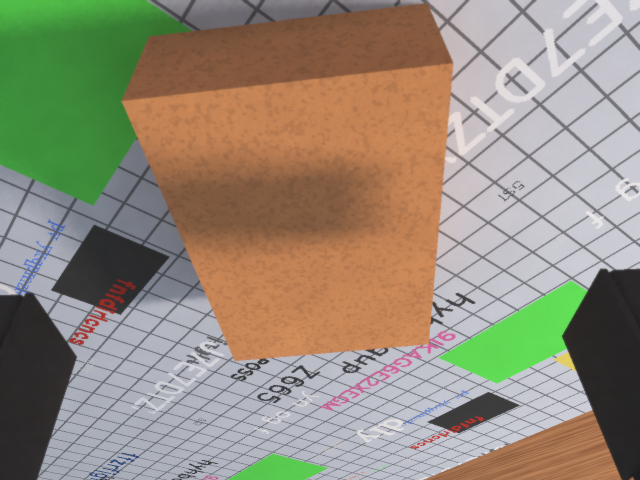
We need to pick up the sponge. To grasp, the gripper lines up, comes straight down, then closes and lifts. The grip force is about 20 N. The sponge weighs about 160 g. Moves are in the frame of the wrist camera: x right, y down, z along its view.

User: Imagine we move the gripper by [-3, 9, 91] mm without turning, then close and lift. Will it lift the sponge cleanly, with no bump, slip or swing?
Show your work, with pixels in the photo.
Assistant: Open fingertips: [170, 309] and [453, 297]
Their height above the table: 5 mm
Way in: clear.
The fingers overlap it by 24 mm from their tips.
Width at the pads: 67 mm
Once gripped, the pads press on it head-on.
Weight: about 160 g
Center of mass: [312, 216], 51 mm horizontally from the middle of where it's gripped
The pads can hold that.
Answer: Yes

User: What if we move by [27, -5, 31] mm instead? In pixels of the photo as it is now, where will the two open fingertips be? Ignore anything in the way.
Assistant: [216, 287] and [620, 270]
